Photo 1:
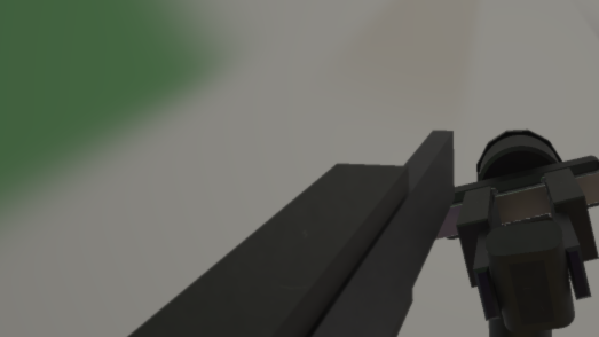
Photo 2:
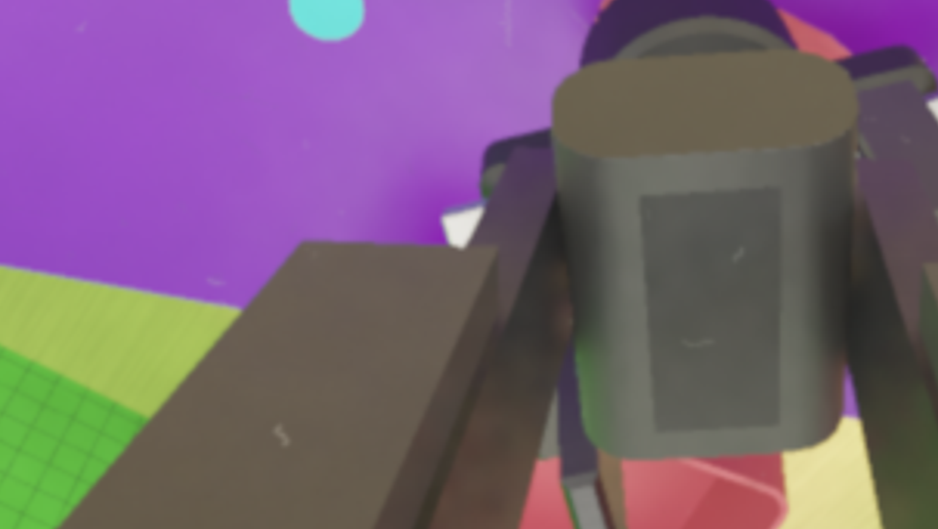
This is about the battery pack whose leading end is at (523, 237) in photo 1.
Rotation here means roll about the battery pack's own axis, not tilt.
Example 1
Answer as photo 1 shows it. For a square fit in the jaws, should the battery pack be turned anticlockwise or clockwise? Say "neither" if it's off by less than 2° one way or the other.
Anticlockwise
